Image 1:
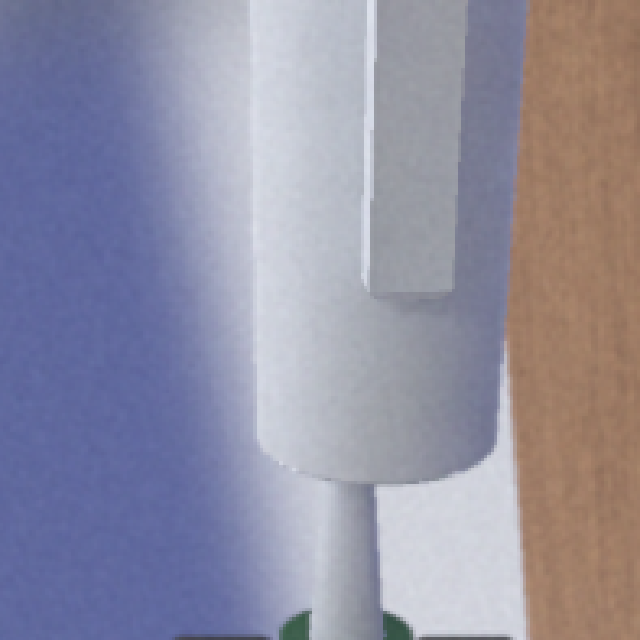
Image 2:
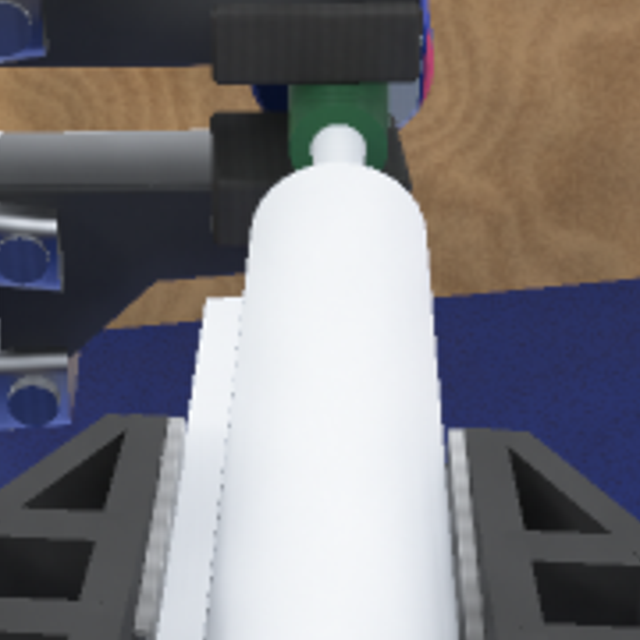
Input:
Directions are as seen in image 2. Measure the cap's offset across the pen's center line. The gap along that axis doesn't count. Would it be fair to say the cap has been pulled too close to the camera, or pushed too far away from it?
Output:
pushed

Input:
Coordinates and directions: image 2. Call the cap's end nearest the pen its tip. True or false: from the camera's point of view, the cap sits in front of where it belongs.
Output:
False

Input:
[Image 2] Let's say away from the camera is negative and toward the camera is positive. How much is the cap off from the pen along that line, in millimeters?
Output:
-1.4 mm
